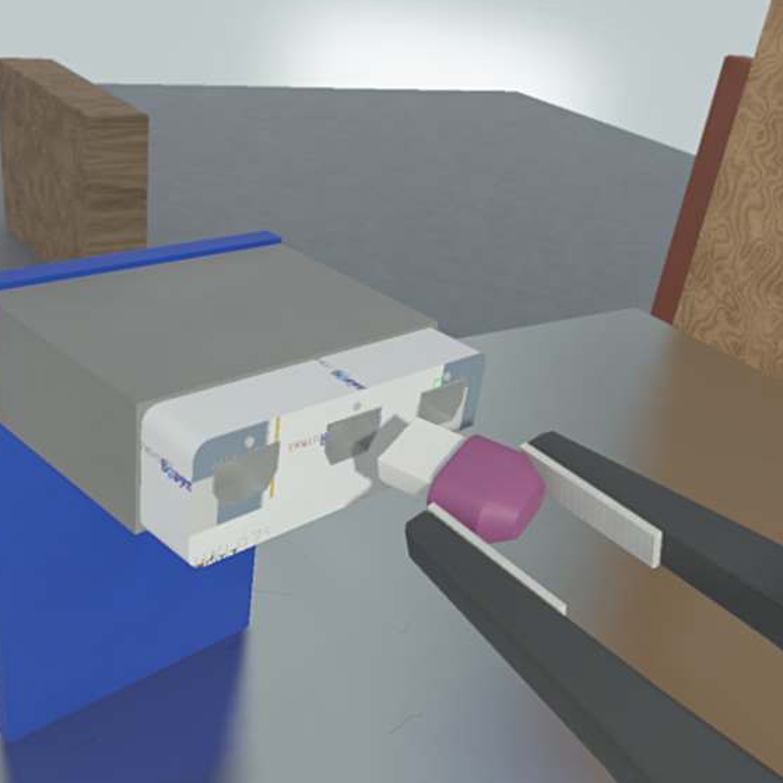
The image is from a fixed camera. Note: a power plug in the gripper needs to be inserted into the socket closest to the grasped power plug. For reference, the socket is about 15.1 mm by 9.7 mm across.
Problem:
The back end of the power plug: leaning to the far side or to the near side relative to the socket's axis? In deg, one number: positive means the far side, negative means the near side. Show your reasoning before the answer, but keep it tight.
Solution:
Tip at [397, 452]
30 mm back along its center line: [522, 508]
If it were straight, that would be at [506, 519]
The difference has a component of 10.7 px to the far side
At about 2.24 px/mm, that's 10.7 / 2.24 = 4.8 mm
Its back end leans asin(4.8 / 30) = 9° that way, so its tip points to the near side
=> 9
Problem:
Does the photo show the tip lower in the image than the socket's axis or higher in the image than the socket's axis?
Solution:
Higher
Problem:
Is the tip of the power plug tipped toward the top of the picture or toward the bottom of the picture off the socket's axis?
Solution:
Down
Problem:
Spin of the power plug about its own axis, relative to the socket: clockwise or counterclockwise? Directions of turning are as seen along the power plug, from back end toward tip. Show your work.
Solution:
Across its tip, its midline runs from [378, 474] to [416, 432]
Matched to the socket, that would run from [378, 465] to [415, 441]
So it's rolled about 19° counterclockwise
=> Counterclockwise
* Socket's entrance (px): [352, 437]
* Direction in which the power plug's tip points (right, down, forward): [-0.84, -0.38, 0.38]
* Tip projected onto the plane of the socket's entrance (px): [359, 430]
